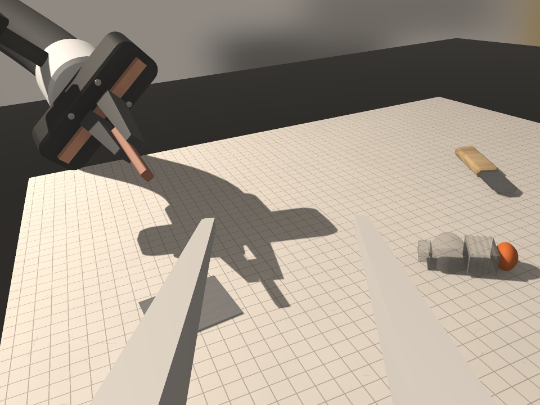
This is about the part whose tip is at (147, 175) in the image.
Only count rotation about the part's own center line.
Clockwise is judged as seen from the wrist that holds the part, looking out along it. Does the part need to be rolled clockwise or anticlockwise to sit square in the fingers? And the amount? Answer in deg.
10 degrees clockwise
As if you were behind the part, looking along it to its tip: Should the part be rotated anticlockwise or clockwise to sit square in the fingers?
clockwise
